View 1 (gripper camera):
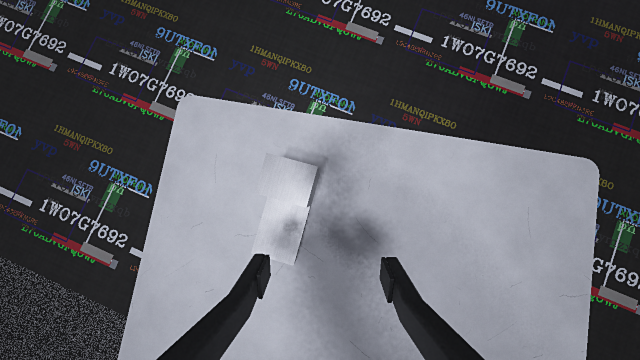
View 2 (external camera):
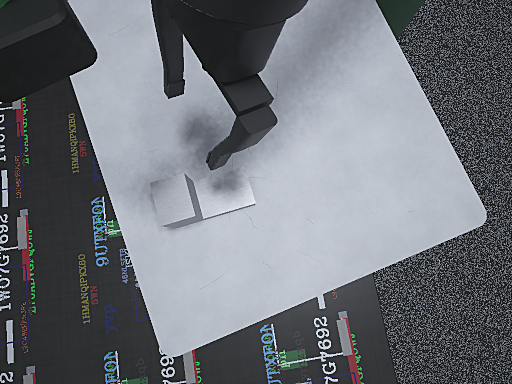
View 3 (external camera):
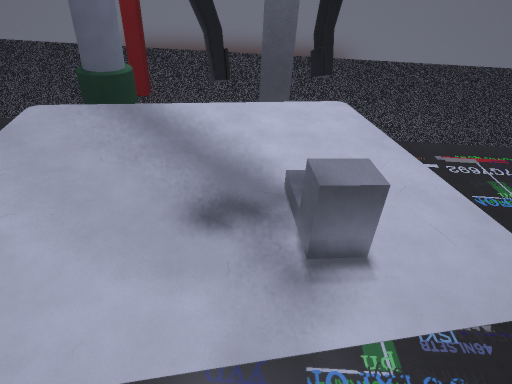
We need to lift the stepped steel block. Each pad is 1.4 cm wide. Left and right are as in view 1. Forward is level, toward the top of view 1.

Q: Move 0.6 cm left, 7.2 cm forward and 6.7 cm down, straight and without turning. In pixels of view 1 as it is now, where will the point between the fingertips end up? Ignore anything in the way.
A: [318, 160]

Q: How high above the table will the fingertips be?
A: 3.7 cm

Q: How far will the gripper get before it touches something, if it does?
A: About 6.4 cm

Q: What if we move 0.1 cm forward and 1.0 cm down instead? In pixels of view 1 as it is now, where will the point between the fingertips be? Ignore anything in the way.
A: [324, 259]

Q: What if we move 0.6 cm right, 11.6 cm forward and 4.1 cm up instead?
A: [338, 14]
